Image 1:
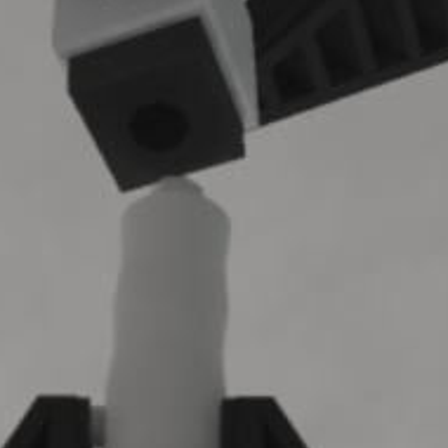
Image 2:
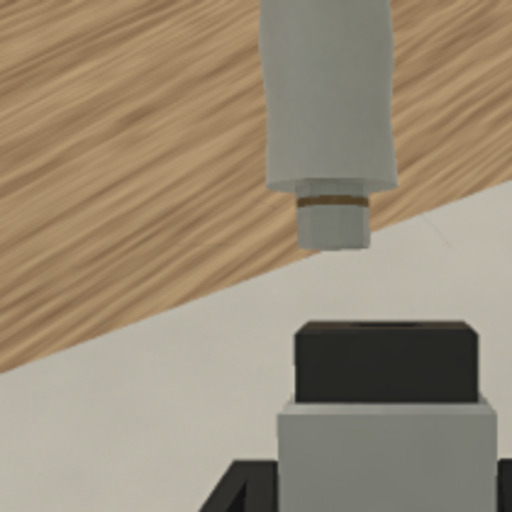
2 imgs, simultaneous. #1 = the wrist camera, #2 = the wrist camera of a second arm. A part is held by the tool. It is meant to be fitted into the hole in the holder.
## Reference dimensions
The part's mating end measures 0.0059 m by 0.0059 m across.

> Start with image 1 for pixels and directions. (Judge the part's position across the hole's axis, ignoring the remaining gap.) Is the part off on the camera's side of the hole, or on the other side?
the other side
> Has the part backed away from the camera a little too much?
Yes
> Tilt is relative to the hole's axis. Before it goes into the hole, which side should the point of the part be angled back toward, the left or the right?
It should be angled back toward the left.
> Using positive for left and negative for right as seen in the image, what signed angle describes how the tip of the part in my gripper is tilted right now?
-3°
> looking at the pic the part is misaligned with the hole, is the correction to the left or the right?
to the left
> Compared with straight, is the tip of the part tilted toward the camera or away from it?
The tip is tilted 2° toward the camera.
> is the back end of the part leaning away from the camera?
yes
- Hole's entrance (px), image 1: [158, 127]
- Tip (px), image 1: [177, 195]
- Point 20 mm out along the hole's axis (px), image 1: [159, 254]
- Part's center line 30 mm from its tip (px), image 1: [164, 412]
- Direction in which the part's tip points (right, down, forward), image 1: [0.03, -0.86, 0.51]
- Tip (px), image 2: [334, 248]
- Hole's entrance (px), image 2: [386, 324]
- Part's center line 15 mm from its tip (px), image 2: [327, 67]
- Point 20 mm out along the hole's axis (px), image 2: [384, 87]
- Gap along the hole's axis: 6.6 mm
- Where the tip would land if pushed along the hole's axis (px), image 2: [336, 324]
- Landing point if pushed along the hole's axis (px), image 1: [177, 156]
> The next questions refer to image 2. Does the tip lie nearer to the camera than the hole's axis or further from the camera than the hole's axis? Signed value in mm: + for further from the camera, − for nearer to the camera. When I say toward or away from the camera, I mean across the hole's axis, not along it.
-0.5
